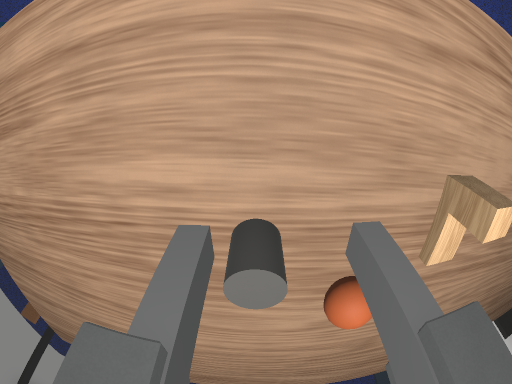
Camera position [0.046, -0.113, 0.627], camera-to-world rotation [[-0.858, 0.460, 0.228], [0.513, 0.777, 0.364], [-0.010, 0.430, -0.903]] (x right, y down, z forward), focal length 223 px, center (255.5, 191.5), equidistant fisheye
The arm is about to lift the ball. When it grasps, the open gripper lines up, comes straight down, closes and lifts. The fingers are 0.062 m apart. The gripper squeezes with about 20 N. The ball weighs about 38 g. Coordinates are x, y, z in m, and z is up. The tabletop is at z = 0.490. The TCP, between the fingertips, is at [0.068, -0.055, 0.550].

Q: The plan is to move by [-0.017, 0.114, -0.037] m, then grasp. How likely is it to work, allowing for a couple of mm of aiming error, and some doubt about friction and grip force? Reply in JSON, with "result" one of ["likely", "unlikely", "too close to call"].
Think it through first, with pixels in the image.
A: Open fingertips: [321, 295] and [384, 286]
Their height above the table: 0.023 m
Way in: clear.
The fingers overlap it by 0.026 m from their tips.
Width at the pads: 0.048 m
Once gripped, the pads press on it about 10° from head-on.
Weight: about 38 g
Center of mass: [350, 302], 0.014 m horizontally from the middle of where it's gripped
The pads can hold that.
Answer: {"result": "likely"}
